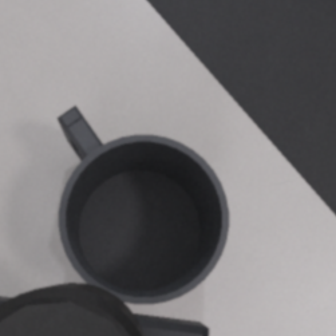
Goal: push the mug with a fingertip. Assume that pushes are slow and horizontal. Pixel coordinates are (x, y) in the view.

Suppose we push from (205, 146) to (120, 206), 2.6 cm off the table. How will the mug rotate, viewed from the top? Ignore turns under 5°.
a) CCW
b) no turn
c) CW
a
